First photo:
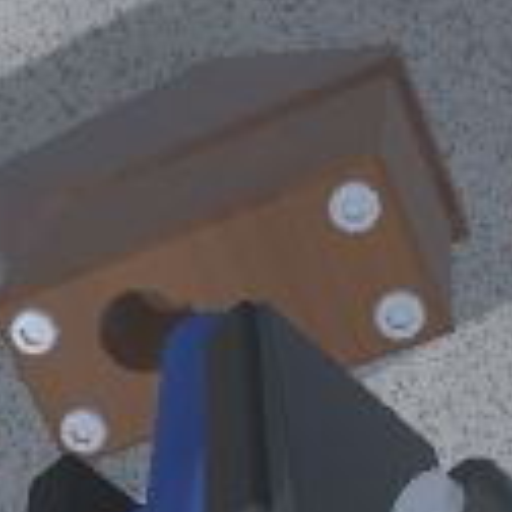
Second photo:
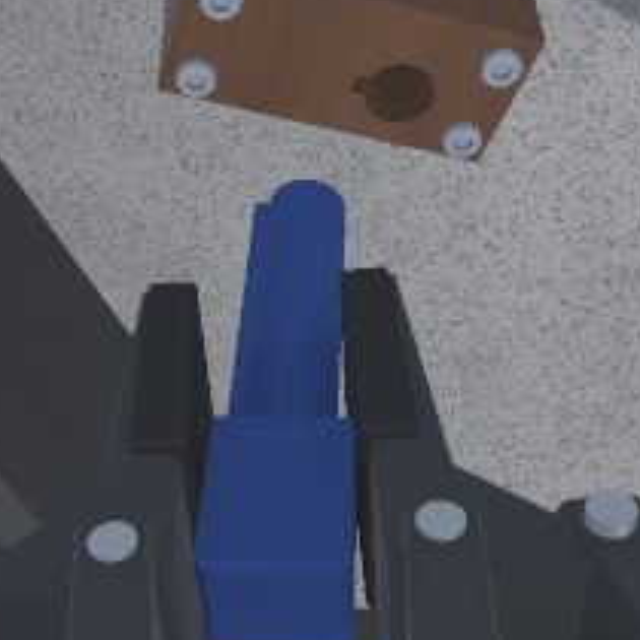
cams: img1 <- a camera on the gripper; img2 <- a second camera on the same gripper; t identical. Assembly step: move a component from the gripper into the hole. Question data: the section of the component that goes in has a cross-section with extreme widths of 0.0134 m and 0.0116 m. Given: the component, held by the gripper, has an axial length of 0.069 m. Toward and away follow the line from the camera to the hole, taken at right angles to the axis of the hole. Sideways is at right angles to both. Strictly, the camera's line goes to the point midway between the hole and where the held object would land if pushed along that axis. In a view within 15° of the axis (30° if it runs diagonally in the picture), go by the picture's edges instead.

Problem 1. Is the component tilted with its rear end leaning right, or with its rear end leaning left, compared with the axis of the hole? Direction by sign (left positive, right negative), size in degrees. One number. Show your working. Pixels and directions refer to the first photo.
Tip at (213, 355)
10 mm back along its center line: (212, 390)
If it were straight, that would be at (202, 388)
The difference has a component of 10.0 px right
At about 9.13 px/mm, that's 10.0 / 9.13 = 1.1 mm
Its rear end leans asin(1.1 / 10) = 6° that way, so its tip points left
Answer: -6
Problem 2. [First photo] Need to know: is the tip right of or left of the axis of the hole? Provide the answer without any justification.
right
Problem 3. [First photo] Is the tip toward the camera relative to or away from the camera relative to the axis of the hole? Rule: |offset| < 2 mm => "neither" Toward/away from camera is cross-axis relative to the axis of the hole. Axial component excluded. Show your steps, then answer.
The first photo: tip at (213, 355), hole at (142, 331)
The second photo: tip at (307, 207), hole at (399, 94)
Let g be the gap along the axis, d the offset away from the first photo's camera, and s the offset to the right in the first photo
s ≈ 9.3 mm
In the first photo it looks -1.1 mm out along the axis: 0.39 g + 0.92 d - 0.05 s = -1.1
In the second photo it looks 14.5 mm out along the axis: 0.62 g - 0.24 d - 0.75 s = 14.5
Solving: g = 29.5 mm, d = -13.2 mm
Answer: toward
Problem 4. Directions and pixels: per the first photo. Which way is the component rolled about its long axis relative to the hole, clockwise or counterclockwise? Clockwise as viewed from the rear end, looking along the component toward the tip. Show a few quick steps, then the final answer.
Across its tip, its midline runs from (183, 326) to (243, 384)
Matched to the hole, that would run from (195, 318) to (231, 391)
So it's rolled about 20° counterclockwise
Answer: counterclockwise
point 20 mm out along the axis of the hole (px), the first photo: (115, 387)
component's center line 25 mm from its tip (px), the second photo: (298, 324)
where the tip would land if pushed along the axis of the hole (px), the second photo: (303, 83)
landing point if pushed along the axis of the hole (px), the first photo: (242, 274)
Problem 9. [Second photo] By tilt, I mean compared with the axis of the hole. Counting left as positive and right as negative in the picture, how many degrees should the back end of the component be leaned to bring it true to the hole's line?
-4°
